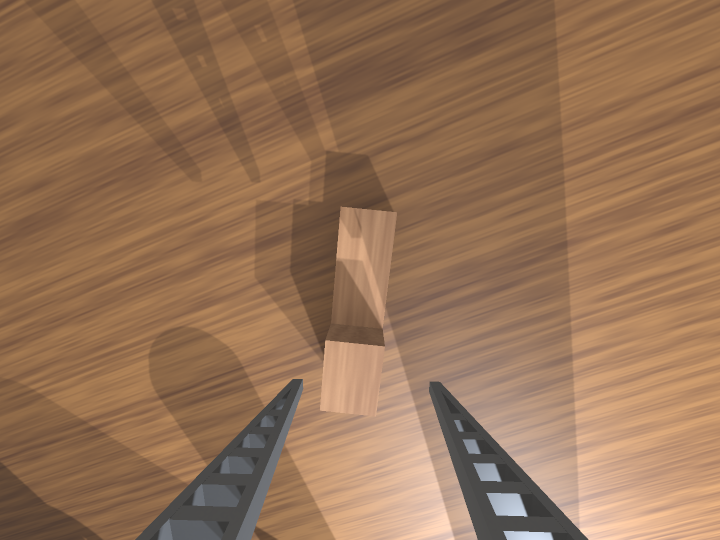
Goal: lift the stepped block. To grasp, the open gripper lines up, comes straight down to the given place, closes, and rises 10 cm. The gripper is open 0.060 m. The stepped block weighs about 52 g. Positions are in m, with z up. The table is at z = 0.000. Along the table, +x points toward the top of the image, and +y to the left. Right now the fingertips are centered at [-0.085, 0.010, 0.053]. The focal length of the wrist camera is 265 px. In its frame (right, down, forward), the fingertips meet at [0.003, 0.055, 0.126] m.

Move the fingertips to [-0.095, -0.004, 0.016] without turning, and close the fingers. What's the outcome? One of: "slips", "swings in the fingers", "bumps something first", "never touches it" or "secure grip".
bumps something first
